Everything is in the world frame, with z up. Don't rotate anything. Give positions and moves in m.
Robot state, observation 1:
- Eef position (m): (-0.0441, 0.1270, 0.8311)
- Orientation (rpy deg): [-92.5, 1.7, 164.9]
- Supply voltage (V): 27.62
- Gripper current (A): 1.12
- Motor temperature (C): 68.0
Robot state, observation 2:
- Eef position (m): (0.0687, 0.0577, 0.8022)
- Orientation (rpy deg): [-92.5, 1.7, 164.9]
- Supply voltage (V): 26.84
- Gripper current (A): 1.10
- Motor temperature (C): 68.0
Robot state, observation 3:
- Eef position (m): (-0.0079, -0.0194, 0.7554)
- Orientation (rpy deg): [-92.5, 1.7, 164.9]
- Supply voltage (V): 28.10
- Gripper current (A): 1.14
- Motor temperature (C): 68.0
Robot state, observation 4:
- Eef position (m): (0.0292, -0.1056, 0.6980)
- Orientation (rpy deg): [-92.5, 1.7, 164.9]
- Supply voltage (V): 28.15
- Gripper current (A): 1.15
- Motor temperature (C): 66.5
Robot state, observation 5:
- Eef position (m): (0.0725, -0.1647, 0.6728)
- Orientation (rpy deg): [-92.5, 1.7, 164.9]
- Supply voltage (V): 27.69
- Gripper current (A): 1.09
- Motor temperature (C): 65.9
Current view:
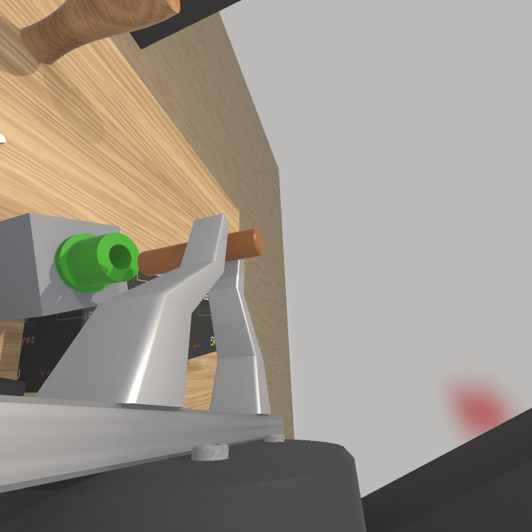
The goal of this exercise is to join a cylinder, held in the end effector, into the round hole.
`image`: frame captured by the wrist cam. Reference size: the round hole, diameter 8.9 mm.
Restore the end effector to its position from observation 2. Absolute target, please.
(0.0687, 0.0577, 0.8022)
